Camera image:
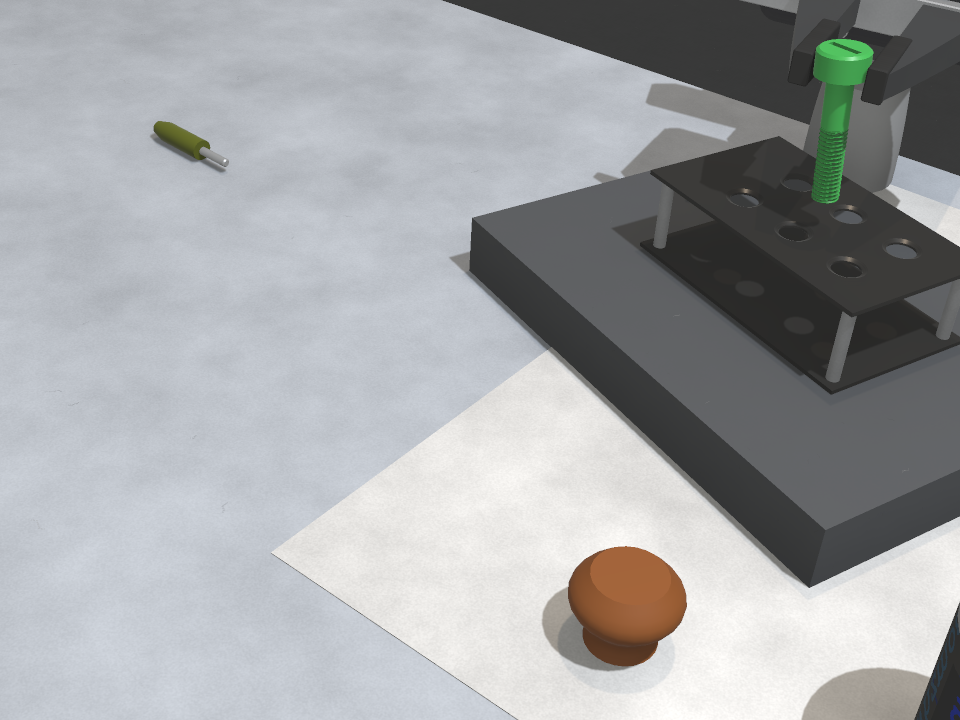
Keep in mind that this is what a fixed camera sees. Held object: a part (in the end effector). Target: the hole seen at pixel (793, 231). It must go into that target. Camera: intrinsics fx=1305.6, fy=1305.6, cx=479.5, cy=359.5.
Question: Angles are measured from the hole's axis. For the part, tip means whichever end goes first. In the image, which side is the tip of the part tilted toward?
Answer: Right
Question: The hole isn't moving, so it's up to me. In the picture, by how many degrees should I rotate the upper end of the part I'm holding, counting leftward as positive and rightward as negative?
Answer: -5.0°
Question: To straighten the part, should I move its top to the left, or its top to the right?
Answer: Top to the right
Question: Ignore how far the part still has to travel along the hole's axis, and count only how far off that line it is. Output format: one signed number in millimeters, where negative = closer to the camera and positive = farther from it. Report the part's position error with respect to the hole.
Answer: 6.9
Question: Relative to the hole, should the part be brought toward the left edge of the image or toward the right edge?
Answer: It should be brought toward the left edge.
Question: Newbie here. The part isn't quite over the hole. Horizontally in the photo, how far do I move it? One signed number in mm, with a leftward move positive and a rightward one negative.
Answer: +8.1 mm
